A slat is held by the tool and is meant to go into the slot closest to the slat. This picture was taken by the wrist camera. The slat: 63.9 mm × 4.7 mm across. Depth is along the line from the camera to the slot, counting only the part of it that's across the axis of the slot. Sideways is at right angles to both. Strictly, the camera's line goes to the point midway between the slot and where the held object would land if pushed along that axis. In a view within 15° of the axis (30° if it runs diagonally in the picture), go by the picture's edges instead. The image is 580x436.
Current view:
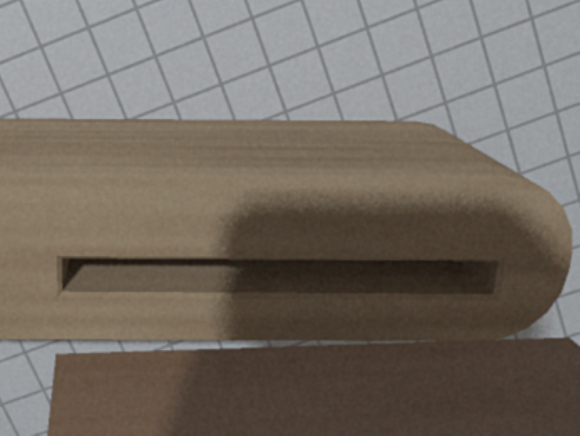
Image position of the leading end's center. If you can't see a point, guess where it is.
(316, 361)
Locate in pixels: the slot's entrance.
(279, 278)
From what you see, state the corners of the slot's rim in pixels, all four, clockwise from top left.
(60, 260), (500, 262), (495, 296), (61, 293)
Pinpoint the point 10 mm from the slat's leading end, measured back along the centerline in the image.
(344, 416)
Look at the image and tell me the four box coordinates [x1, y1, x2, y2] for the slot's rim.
[60, 260, 500, 296]
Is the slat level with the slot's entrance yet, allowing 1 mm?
no
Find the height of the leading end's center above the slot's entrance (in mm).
17
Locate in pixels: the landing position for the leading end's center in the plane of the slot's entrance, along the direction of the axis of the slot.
(286, 291)
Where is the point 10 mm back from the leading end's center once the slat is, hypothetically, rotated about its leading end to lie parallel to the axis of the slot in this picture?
(340, 416)
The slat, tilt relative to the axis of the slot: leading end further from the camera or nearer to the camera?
nearer
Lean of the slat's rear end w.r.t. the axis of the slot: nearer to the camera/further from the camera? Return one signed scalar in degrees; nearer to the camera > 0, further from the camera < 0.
-2
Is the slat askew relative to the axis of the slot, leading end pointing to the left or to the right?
left
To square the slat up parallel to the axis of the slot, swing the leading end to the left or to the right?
right
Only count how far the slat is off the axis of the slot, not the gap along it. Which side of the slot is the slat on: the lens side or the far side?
the far side
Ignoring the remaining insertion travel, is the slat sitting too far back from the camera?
Yes.
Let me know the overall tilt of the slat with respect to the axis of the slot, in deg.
3
